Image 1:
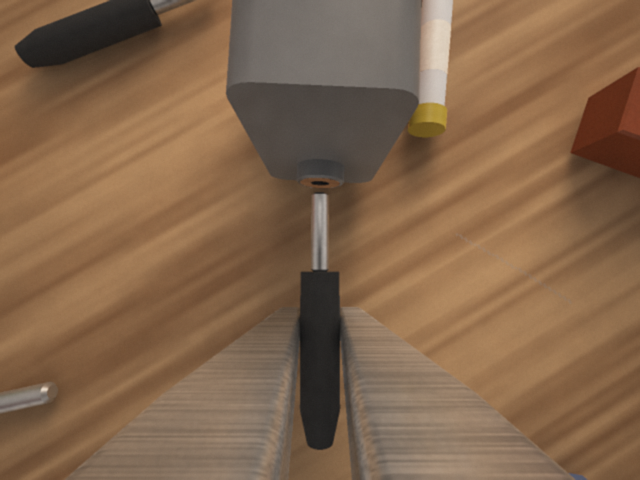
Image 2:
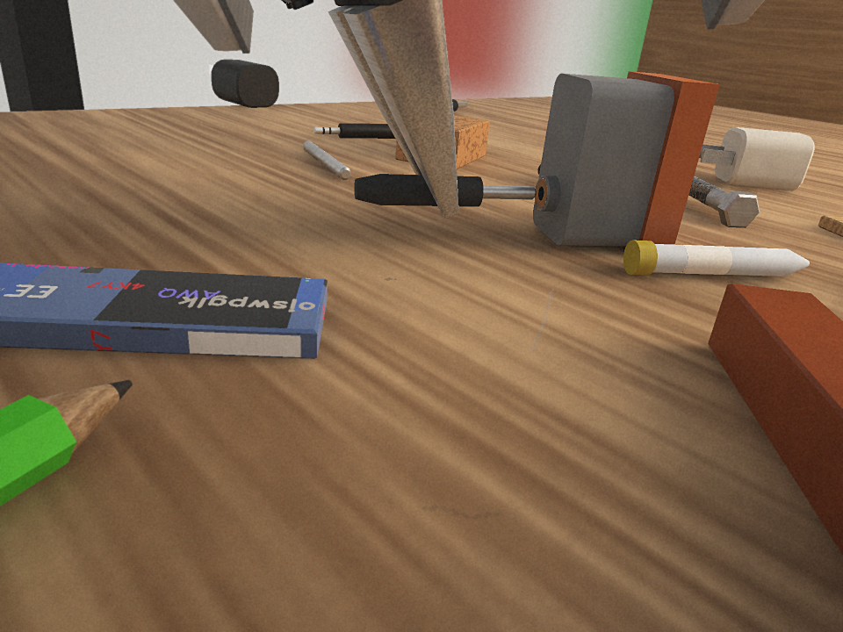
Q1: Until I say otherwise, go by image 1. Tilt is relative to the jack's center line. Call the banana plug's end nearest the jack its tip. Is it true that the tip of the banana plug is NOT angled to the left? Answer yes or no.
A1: no

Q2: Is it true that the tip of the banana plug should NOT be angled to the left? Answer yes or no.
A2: yes

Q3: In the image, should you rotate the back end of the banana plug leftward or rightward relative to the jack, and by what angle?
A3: Leftward, 3°
